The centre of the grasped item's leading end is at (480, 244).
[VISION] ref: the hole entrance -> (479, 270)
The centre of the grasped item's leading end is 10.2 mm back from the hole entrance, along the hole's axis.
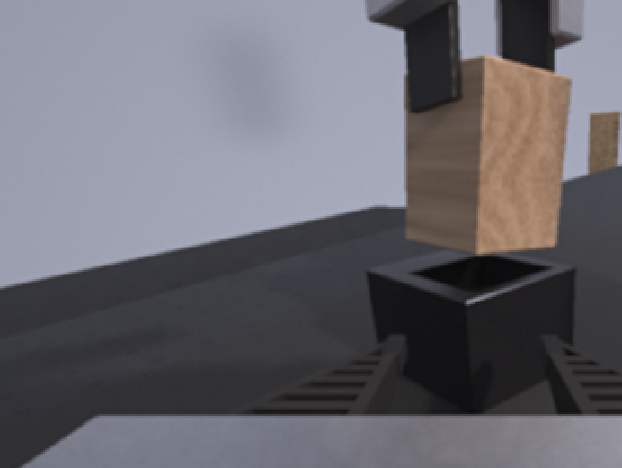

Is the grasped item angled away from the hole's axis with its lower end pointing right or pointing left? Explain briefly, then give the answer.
Lower end at (480, 244)
50 mm back along its center line: (486, 94)
If it were straight, that would be at (472, 93)
The difference has a component of 14.5 px right
At about 2.99 px/mm, that's 14.5 / 2.99 = 4.8 mm
Its upper end leans asin(4.8 / 50) = 6° that way, so its lower end points left
Answer: left

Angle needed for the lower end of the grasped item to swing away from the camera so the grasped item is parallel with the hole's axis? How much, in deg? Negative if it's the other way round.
+4

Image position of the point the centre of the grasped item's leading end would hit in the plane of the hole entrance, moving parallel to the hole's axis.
(481, 271)
